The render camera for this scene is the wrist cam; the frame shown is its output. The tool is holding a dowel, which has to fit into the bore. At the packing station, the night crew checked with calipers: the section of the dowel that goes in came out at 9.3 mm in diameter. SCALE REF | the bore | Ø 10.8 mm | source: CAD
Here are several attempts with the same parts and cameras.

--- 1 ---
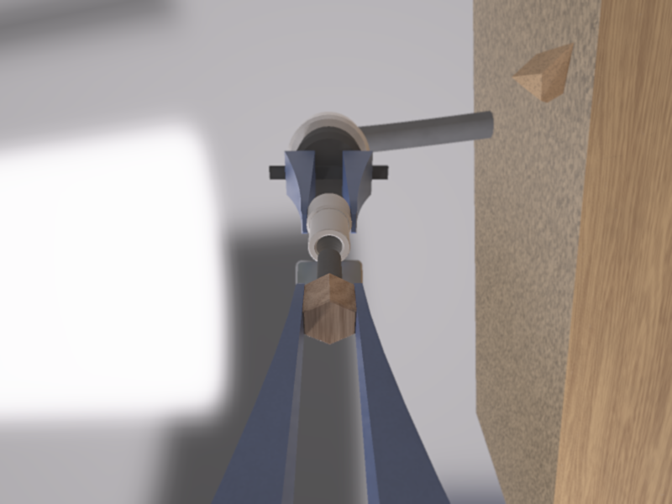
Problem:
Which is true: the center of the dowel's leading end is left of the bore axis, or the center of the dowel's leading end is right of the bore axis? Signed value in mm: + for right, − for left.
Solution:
0
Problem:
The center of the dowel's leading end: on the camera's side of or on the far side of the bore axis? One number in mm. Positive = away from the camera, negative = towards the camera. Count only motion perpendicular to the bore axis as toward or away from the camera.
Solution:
0
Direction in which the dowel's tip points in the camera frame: [-0.02, -0.54, 0.84]
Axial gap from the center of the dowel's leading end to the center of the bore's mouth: 7 mm

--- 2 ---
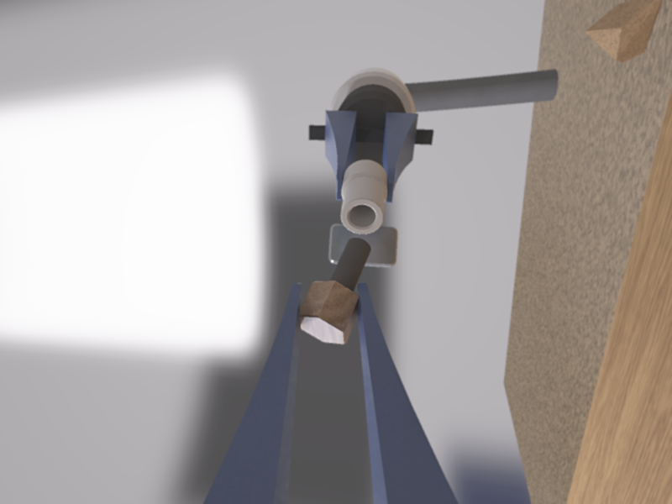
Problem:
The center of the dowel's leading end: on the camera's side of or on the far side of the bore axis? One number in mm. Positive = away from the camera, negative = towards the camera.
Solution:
2
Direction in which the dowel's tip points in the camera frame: [0.37, -0.75, 0.54]
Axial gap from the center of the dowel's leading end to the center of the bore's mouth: 15 mm

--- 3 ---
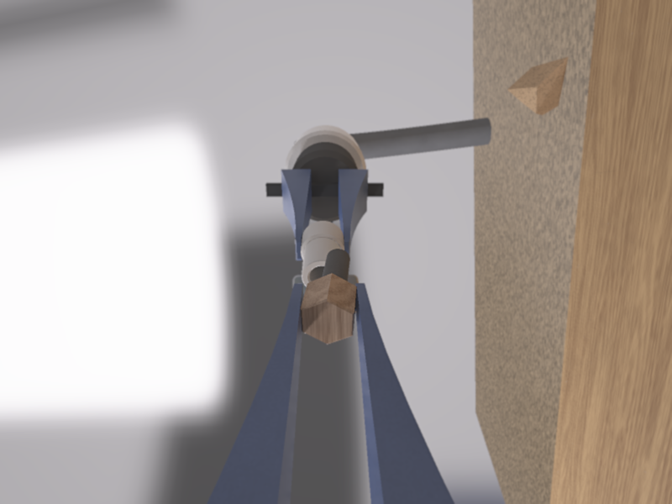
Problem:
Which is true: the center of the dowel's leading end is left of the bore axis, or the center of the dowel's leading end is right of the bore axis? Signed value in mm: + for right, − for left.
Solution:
7
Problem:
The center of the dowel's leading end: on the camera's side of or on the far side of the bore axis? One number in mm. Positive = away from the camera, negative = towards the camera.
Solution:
-13
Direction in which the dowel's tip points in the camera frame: [0.10, -0.54, 0.84]
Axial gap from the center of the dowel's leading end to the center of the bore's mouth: 4 mm

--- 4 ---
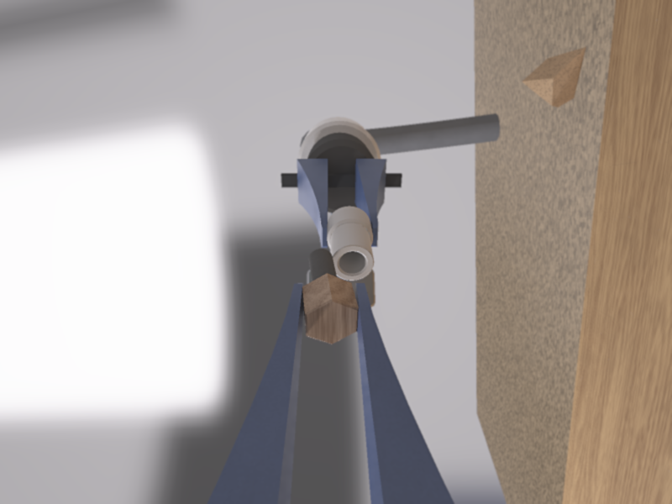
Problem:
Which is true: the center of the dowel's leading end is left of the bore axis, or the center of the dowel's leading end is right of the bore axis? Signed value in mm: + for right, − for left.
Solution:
-13
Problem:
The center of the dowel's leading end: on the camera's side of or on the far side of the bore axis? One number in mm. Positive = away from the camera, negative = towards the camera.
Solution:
-4
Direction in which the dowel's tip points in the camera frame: [-0.13, -0.54, 0.83]
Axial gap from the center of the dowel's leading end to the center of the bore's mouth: 1 mm

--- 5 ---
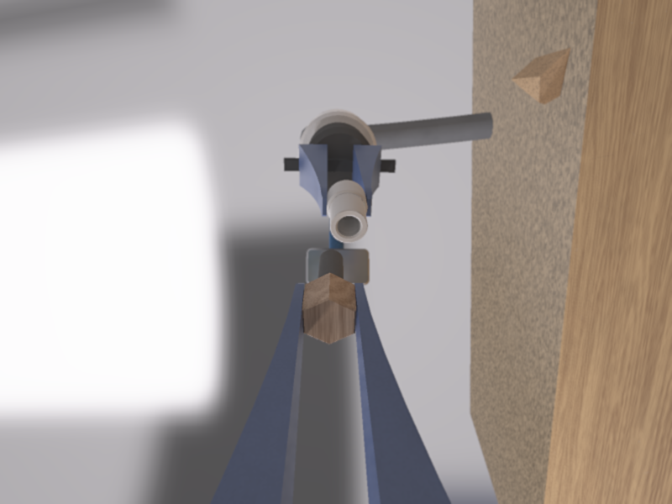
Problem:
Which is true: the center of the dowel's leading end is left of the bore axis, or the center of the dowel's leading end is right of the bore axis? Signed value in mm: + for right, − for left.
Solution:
-8
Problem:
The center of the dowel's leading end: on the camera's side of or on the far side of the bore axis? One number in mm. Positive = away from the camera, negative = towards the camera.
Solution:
-1
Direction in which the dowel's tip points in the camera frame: [0.01, -0.51, 0.86]
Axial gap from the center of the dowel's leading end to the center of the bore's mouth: 27 mm

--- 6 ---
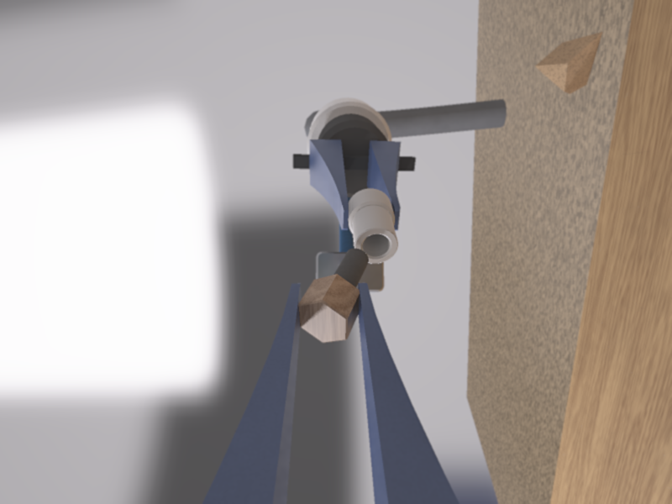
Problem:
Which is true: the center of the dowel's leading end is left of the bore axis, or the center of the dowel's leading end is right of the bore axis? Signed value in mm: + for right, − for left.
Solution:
-8
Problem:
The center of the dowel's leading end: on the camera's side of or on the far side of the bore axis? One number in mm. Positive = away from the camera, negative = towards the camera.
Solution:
1
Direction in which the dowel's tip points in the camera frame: [0.34, -0.54, 0.77]
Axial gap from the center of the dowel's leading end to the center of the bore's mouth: 4 mm

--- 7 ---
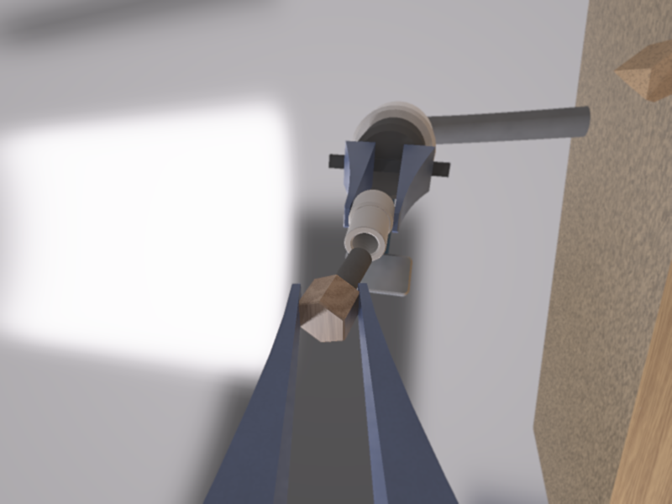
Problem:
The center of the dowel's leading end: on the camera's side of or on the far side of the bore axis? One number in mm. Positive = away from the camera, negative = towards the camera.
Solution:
-2
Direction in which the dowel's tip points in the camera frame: [0.40, -0.56, 0.73]
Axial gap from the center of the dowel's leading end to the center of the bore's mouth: 11 mm

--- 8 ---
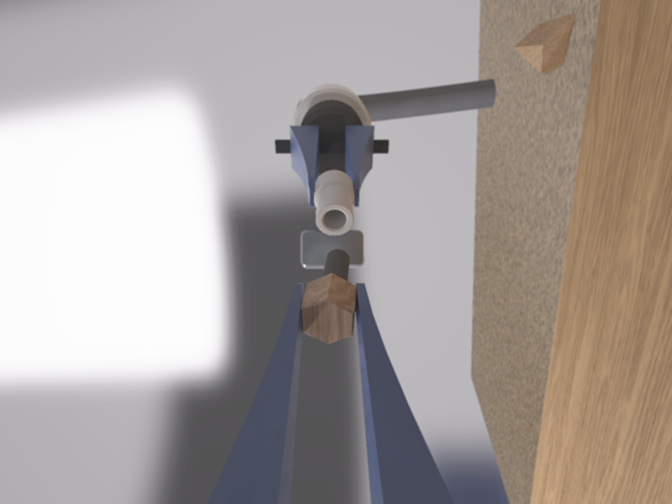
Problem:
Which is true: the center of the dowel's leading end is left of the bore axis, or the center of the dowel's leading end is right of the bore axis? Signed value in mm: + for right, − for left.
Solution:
1
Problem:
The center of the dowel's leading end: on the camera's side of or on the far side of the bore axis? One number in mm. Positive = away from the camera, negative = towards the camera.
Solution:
-1
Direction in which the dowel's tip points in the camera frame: [0.10, -0.53, 0.84]
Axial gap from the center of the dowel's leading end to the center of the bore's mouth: 29 mm
